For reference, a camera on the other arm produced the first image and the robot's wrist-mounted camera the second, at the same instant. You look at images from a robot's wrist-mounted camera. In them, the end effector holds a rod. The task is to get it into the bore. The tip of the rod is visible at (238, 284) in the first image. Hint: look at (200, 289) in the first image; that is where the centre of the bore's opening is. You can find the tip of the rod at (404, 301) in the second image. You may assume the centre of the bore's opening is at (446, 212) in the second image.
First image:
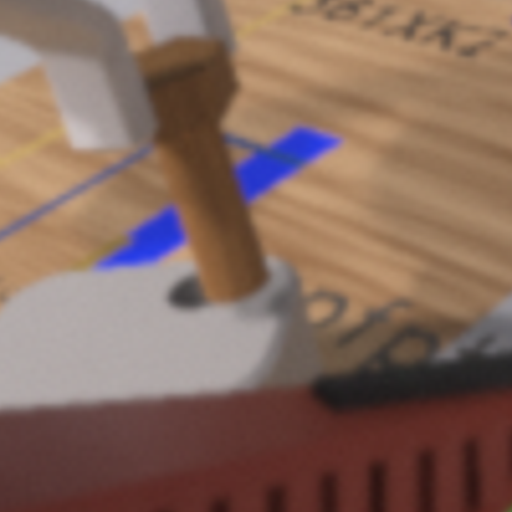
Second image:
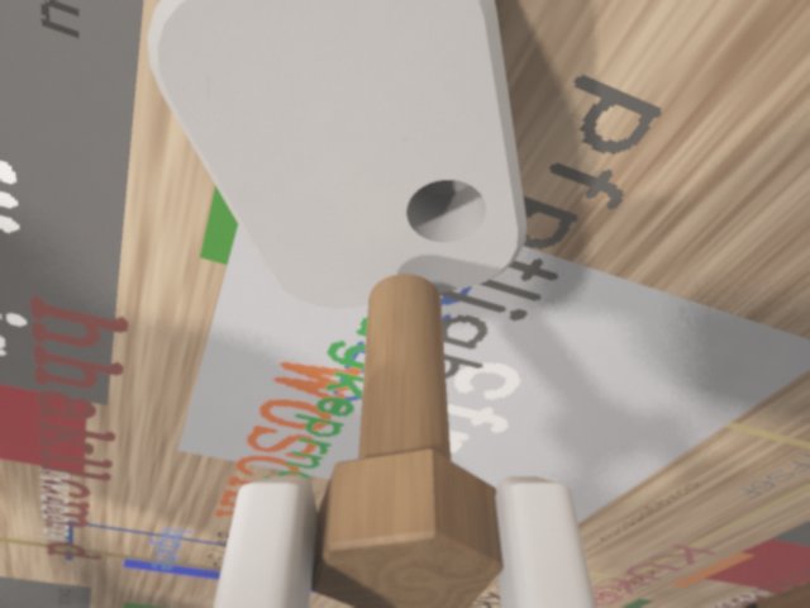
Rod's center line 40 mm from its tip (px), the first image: (168, 79)
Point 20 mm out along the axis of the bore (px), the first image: (174, 194)
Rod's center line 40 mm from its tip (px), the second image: (404, 551)
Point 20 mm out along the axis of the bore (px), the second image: (452, 312)
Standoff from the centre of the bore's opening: 6.4 mm
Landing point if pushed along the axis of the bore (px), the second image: (404, 272)
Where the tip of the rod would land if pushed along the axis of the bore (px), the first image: (246, 315)
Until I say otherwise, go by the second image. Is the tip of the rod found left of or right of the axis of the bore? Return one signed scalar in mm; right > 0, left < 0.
-6.7
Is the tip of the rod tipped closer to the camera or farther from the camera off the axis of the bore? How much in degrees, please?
Farther, 5 degrees
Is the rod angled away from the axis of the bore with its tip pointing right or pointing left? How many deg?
0 degrees
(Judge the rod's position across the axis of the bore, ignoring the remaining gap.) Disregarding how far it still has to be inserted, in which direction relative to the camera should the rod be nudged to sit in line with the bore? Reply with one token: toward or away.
toward
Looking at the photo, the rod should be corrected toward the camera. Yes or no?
Yes
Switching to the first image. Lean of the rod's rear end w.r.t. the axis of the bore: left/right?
Left
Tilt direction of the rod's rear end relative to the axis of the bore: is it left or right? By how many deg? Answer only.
Left, 4 degrees
